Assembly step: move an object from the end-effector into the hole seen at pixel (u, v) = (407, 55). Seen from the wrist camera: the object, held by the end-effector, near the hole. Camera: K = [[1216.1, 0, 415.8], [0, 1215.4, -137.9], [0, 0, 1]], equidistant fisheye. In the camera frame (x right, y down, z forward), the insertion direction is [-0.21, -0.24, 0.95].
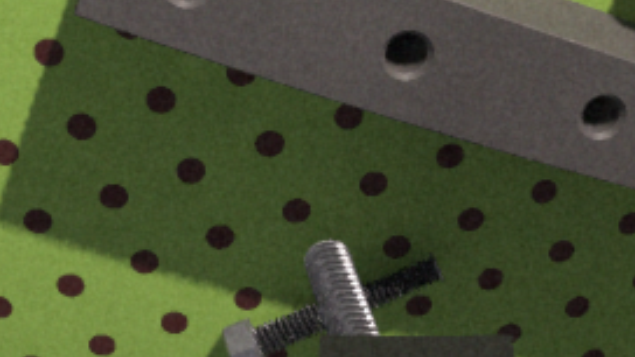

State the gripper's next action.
Tilt the object's tail end 10° nearer to the camera, pivoting on its tip. Shift the object 2.01 cm to the right and 0.88 cm nearer to the camera. Then slide it straight in.
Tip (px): [326, 255]
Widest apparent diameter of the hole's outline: 44 px
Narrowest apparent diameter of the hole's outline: 39 px
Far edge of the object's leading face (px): [333, 270]
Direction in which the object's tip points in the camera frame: [-0.28, -0.39, 0.88]
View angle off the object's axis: 44°
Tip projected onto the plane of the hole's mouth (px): [298, 154]
